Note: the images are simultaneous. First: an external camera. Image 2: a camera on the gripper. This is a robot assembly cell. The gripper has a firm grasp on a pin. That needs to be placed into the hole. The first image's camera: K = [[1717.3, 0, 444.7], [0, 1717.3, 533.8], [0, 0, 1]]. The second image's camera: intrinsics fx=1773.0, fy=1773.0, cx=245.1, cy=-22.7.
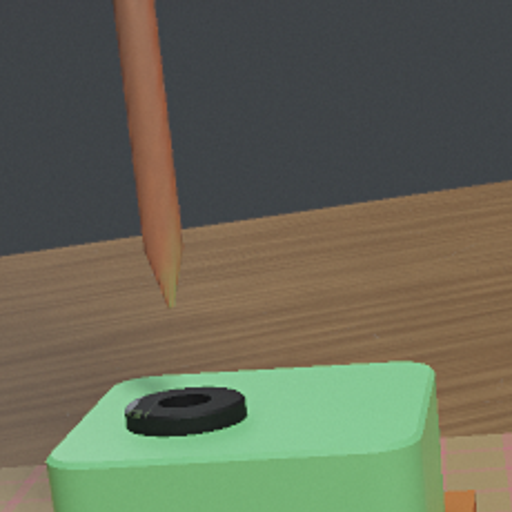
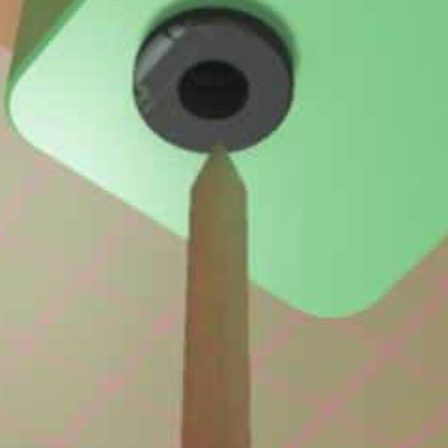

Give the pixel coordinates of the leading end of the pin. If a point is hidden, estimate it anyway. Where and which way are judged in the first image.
[171, 307]

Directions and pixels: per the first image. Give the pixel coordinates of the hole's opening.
[184, 400]

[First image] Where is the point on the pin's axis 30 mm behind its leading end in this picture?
[140, 58]

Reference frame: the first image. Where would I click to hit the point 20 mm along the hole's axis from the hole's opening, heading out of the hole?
[165, 241]

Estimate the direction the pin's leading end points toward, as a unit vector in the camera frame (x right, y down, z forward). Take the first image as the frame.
[0.07, 0.95, 0.32]

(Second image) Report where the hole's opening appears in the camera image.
[213, 90]

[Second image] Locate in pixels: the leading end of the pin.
[218, 144]

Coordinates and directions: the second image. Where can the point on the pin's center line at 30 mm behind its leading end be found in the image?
[216, 382]

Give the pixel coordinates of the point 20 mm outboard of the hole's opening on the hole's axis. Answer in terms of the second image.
[211, 221]

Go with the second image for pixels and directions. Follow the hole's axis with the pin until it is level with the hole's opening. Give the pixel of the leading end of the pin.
[219, 73]

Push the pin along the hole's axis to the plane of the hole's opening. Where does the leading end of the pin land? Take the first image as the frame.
[182, 397]

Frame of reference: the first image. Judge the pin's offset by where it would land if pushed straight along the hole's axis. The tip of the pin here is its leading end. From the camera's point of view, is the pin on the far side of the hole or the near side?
The far side

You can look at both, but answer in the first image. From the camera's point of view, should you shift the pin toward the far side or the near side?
The near side

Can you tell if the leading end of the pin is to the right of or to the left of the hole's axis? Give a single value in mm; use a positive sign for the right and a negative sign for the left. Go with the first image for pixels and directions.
0

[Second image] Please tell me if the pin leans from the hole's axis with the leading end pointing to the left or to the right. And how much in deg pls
0°
